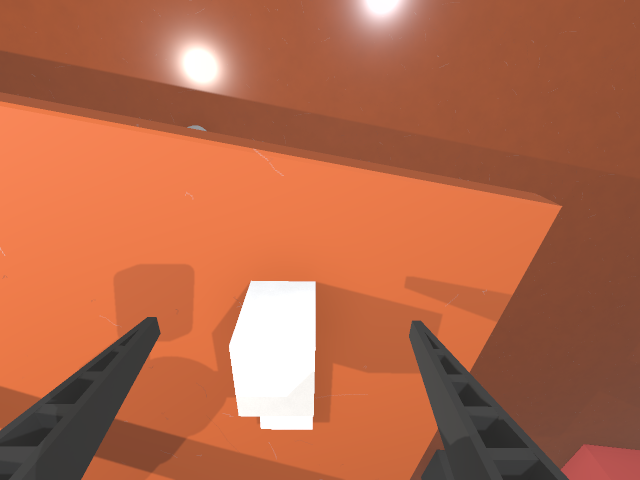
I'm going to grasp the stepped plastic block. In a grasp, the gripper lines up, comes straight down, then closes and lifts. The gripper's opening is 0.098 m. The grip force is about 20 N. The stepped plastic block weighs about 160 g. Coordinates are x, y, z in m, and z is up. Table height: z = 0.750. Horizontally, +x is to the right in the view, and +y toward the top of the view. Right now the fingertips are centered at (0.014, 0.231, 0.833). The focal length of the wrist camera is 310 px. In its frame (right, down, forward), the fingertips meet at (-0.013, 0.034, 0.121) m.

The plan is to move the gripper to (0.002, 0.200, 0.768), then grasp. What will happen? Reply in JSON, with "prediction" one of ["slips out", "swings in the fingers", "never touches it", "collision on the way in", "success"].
{"prediction": "success"}
